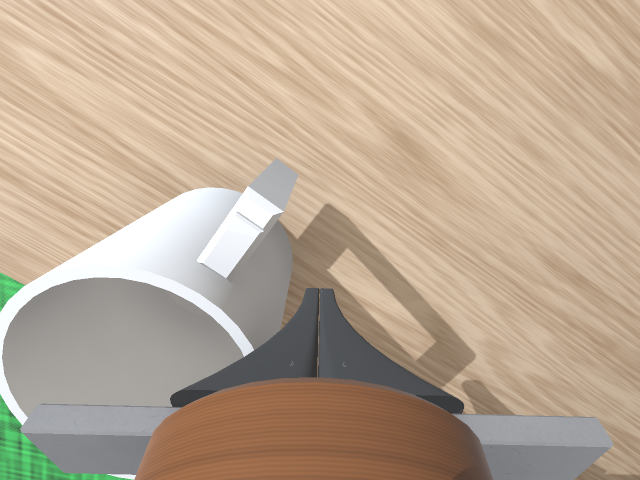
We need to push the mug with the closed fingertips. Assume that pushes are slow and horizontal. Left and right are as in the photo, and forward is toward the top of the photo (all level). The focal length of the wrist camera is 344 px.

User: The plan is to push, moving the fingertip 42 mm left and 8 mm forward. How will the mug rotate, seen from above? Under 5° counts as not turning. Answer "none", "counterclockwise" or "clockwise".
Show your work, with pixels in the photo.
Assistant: The push goes from (319, 293) to (192, 271).
In the photo, it goes mostly left.
The center of mass is at (201, 286). Projected to the push's height, it's at (171, 329).
The push's line passes above the center of mass.
Pushing left, above the center of mass, turns it counterclockwise.
Answer: counterclockwise
